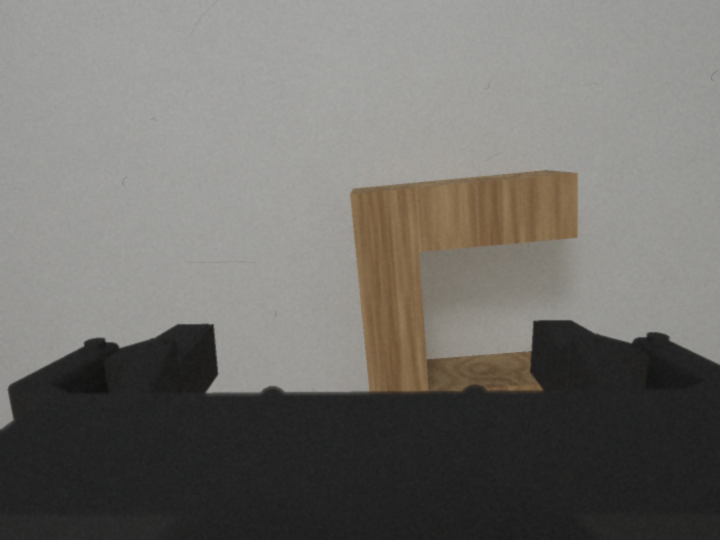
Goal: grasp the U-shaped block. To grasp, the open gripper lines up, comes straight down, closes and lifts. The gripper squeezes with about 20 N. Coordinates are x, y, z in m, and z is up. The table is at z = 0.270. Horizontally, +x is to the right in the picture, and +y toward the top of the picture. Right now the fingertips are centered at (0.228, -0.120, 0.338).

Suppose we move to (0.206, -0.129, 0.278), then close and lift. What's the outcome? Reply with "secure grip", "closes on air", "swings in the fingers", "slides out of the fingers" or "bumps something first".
secure grip

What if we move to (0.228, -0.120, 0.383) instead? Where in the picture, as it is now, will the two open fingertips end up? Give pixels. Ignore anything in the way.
(143, 441) and (609, 439)
